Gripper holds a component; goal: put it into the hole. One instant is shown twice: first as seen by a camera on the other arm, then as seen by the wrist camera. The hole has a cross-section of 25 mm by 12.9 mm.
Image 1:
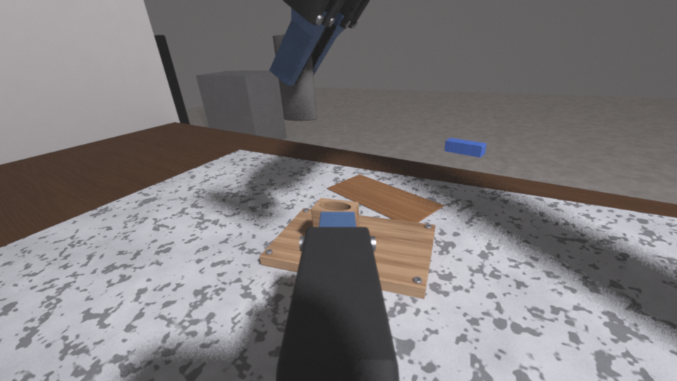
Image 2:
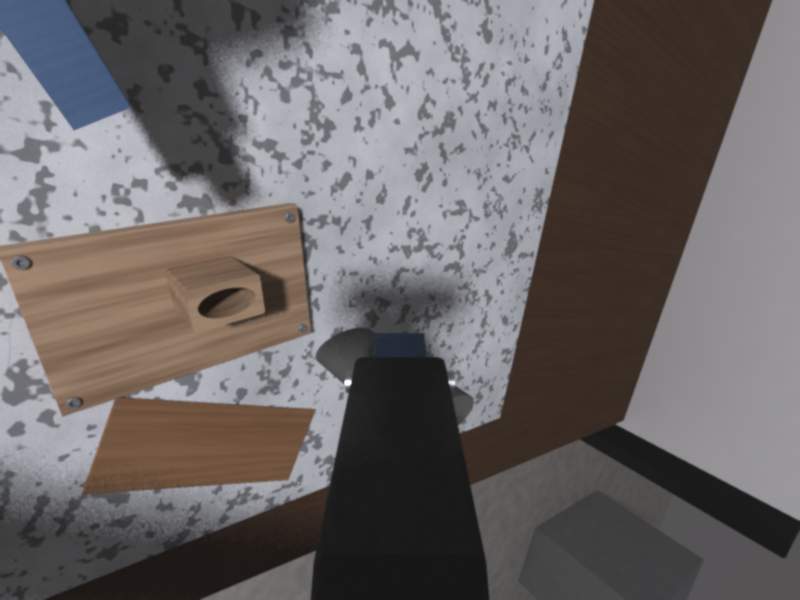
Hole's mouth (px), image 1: (334, 205)
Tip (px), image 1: (300, 119)
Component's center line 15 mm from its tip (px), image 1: (297, 95)
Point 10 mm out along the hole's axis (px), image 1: (333, 193)
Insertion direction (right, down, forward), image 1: [0.07, 0.89, 0.44]
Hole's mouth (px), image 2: (227, 302)
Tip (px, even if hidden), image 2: (344, 345)
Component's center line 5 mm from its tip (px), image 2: (352, 351)
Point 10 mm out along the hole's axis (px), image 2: (235, 310)
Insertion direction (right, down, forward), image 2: [-0.62, -0.31, 0.72]
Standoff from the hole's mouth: 63.3 mm
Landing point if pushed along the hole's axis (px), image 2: (271, 292)
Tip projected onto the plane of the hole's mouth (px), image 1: (310, 202)
